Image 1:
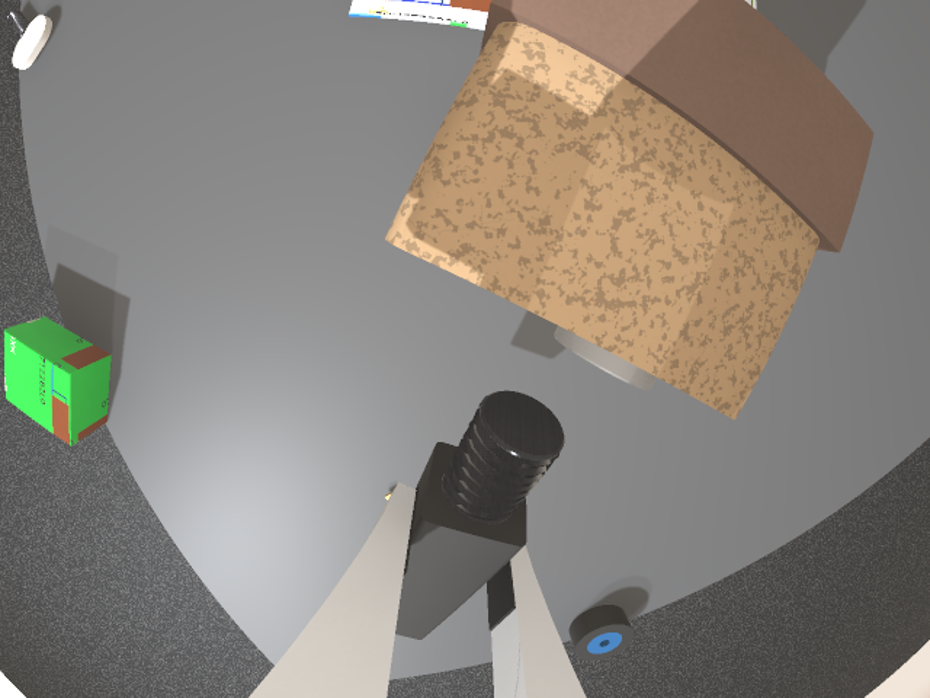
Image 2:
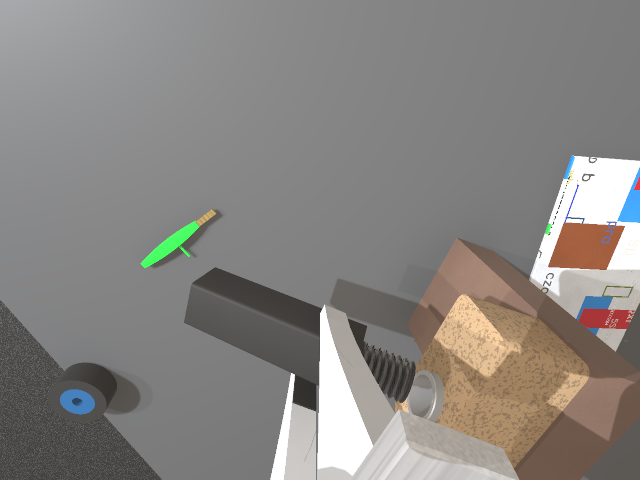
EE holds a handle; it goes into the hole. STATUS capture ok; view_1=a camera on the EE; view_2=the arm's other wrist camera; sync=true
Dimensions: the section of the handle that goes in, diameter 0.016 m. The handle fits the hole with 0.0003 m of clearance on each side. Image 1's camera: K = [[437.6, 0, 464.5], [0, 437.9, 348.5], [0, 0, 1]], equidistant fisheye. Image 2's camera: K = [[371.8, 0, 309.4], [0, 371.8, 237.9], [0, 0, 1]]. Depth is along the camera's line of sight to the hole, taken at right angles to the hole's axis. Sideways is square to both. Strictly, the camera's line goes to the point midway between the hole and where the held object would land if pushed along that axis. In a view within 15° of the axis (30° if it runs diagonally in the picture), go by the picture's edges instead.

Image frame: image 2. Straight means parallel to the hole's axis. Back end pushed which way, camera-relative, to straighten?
Toward the camera.
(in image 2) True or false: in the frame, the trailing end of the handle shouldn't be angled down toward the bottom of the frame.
False
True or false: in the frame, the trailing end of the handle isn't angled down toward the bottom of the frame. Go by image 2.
True
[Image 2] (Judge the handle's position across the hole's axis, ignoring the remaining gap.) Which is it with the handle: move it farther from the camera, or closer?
Move it farther from the camera, 13 mm.
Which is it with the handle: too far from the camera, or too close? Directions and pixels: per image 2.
Too close to the camera, 13 mm.
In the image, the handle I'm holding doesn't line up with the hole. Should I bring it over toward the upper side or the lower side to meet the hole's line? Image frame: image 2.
lower
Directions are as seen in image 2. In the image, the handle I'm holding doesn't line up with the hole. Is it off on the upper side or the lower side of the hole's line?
upper
